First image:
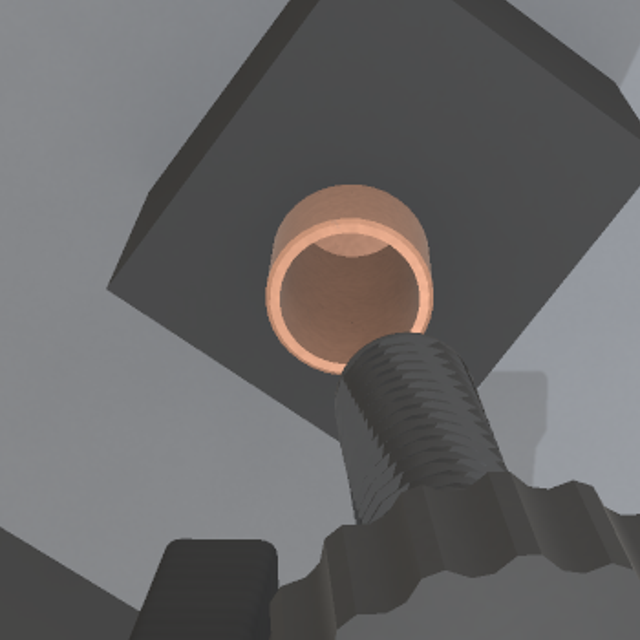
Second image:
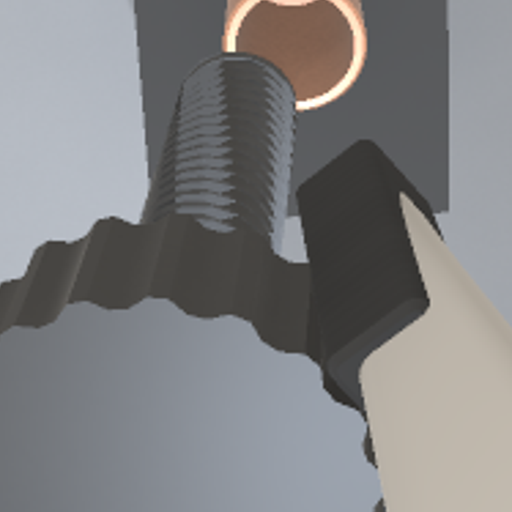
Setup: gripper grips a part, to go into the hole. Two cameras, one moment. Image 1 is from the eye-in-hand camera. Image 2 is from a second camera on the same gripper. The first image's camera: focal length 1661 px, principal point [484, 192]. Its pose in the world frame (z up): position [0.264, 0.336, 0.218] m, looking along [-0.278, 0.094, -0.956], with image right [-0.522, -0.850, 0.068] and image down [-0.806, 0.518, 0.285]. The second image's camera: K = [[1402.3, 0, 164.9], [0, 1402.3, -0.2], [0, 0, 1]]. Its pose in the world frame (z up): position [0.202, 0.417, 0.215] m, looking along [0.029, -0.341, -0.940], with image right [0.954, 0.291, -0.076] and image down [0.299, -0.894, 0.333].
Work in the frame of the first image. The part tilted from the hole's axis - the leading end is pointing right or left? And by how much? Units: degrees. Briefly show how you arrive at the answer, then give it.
Leading end at [403, 394]
30 mm back along its center line: [453, 574]
If it were straight, that would be at [413, 575]
The difference has a component of 40.4 px right
At about 15.0 px/mm, that's 40.4 / 15.0 = 2.7 mm
Its back end leans asin(2.7 / 30) = 5° that way, so its leading end points left
Final answer: 5 deg left
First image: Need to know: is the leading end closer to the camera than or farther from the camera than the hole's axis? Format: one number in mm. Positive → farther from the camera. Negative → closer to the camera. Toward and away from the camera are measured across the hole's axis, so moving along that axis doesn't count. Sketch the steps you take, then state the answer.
The first image: leading end at [403, 394], hole at [349, 299]
The second image: leading end at [238, 103], hole at [294, 46]
Let g be the gap along the axis, d the offset away from the first image's camera, and s the offset to the right in the first image
s ≈ 4.6 mm
In the first image it looks 7.9 mm out along the axis: 0.35 g + 0.94 d - 0.04 s = 7.9
In the second image it looks 5.4 mm out along the axis: 0.36 g - 0.73 d + 0.57 s = 5.4
Solving: g = 14.3 mm, d = 3.3 mm
Final answer: 3.3
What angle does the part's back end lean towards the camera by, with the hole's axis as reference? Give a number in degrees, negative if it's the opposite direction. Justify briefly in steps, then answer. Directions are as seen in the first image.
If it were straight, the part would be seen about 24° from end-on
It's seen about 24° from end-on
Its back end leans 24 - 24 = 0°
Final answer: 0
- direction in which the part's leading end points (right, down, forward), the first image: [-0.16, -0.28, 0.95]
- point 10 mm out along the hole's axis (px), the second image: [295, 83]
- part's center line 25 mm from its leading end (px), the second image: [208, 242]
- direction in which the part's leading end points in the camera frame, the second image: [0.14, -0.38, 0.91]
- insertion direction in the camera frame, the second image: [0.08, -0.33, 0.94]
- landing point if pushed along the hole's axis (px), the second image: [242, 49]
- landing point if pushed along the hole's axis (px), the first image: [400, 332]
